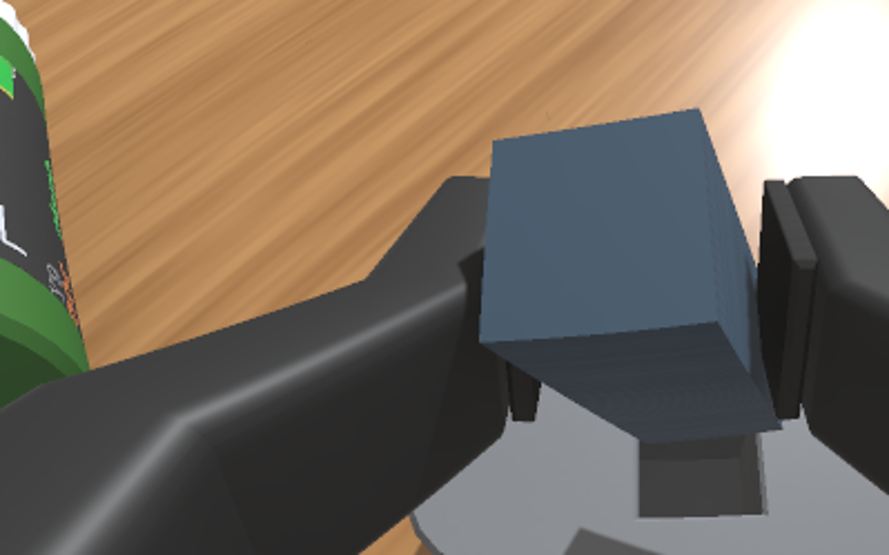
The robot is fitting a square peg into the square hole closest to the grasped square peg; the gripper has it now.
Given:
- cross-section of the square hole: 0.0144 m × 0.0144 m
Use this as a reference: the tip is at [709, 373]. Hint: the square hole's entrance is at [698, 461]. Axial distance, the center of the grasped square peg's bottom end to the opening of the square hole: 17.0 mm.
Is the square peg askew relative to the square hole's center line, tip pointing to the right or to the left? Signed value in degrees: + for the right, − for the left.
12
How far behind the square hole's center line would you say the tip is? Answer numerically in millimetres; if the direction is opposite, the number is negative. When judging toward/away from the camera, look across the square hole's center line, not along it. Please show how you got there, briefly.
Tip at [709, 373], square hole at [698, 461]
Gap along the axis ≈ 17.0 mm
Pushed straight in, it lands at [699, 435]
Its miss has a component of 25.0 px away from the viewer
Scale that way ≈ 7.36 px/mm
Offset = 25.0 / 7.36 = 3.4 mm
Final answer: 3.4
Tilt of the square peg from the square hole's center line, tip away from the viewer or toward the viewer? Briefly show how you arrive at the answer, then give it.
Tip at [709, 373]
30 mm back along its center line: [636, 281]
If it were straight, that would be at [736, 189]
The difference has a component of 89.8 px toward the viewer
At about 10.71 px/mm, that's 89.8 / 10.71 = 8.4 mm
Its rear end leans asin(8.4 / 30) = 16° that way, so its tip points away from the viewer
Final answer: Away
